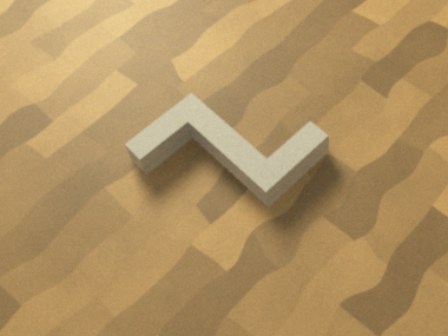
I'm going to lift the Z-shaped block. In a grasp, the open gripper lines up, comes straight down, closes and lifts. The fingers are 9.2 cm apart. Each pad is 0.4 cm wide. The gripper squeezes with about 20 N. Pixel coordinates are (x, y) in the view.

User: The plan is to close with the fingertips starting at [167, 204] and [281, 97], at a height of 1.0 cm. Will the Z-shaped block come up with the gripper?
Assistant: Yes
